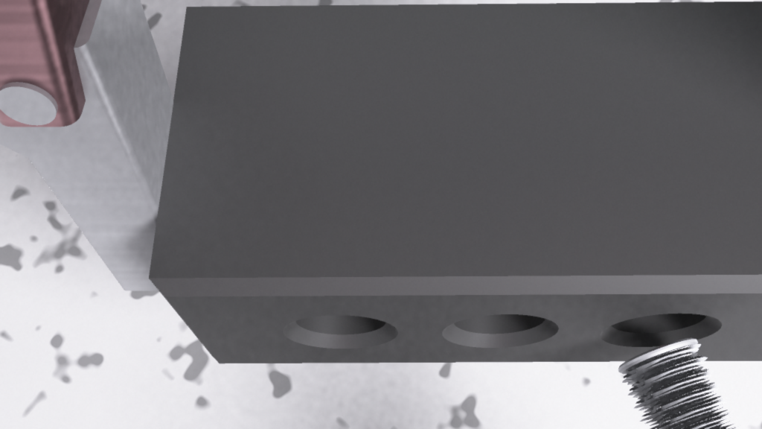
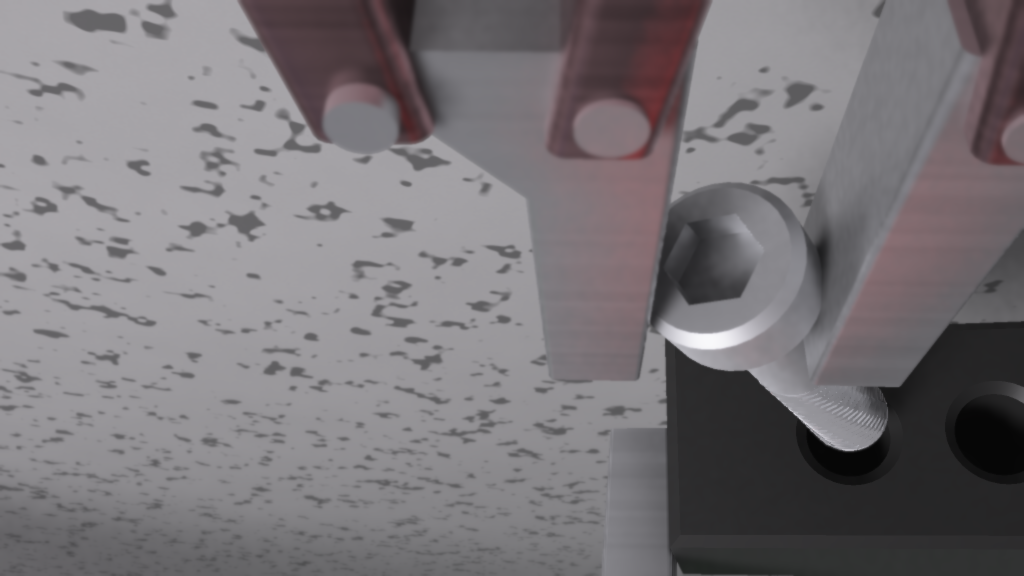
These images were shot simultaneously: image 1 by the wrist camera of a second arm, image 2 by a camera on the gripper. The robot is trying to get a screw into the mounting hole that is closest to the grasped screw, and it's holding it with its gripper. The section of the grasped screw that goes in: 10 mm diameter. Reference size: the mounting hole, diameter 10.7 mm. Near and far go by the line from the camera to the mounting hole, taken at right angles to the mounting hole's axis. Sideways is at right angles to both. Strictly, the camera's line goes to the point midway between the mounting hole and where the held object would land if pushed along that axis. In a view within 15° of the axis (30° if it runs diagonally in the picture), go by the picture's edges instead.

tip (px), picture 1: [655, 353]
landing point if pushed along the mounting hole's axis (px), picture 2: [848, 418]
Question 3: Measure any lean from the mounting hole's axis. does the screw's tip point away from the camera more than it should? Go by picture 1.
no
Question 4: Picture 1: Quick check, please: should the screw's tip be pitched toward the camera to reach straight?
No
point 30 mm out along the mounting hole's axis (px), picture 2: [878, 368]
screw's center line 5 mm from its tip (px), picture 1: [675, 394]
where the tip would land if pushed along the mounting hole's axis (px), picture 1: [653, 336]
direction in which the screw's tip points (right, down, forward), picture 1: [-0.30, -0.86, 0.40]
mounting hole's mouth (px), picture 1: [659, 331]
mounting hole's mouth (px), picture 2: [849, 434]
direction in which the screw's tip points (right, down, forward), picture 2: [0.48, 0.34, 0.81]
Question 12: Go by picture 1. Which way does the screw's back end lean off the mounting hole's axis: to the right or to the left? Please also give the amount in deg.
16° right
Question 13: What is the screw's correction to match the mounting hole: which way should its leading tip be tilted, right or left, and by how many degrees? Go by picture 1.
Right, 16 degrees
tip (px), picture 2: [850, 414]
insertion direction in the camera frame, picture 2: [0.20, 0.36, 0.91]
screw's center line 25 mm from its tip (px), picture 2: [801, 360]
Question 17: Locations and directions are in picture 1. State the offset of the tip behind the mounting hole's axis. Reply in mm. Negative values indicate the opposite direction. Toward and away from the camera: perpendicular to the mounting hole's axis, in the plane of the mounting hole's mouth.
2
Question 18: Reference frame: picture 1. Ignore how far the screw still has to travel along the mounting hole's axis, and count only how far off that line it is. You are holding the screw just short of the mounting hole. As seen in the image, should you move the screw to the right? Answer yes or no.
Yes
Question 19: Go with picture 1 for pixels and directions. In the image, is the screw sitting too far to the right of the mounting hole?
No
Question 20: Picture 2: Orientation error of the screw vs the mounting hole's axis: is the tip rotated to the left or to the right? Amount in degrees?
17° right
